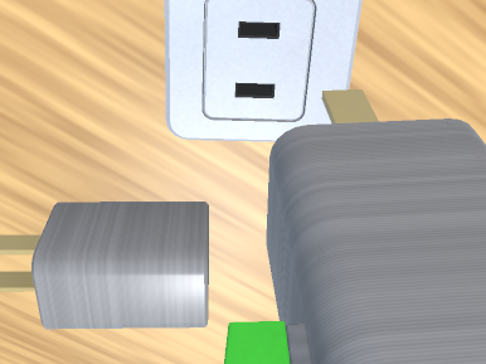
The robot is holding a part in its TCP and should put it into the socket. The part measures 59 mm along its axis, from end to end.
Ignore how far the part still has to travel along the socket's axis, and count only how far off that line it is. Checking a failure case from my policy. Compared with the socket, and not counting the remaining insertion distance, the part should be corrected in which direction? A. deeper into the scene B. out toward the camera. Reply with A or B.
B
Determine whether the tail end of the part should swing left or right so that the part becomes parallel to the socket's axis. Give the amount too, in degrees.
Left, 1 degree
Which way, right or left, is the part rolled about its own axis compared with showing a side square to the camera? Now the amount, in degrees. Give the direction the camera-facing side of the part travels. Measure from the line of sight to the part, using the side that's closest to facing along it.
Right, 24 degrees
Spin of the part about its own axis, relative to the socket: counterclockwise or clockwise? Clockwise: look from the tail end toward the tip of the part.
Counterclockwise
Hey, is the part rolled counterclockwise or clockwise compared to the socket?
Counterclockwise
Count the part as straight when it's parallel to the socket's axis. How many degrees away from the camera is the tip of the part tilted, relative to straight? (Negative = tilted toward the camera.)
-7°
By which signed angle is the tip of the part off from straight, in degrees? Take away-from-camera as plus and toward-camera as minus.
-7°
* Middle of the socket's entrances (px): (256, 61)
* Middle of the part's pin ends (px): (337, 126)
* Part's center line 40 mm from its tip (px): (422, 331)
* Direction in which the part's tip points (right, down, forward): [-0.08, -0.55, 0.83]
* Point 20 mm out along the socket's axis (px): (264, 104)
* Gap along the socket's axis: 23 mm
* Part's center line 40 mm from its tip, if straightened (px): (409, 304)
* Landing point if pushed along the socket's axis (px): (315, 73)
